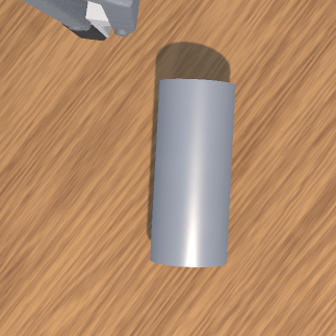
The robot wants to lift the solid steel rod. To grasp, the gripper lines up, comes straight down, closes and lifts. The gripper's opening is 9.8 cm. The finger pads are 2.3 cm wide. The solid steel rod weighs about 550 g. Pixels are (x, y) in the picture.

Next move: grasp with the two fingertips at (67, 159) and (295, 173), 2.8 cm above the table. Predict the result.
It slips out of the fingers as they lift.
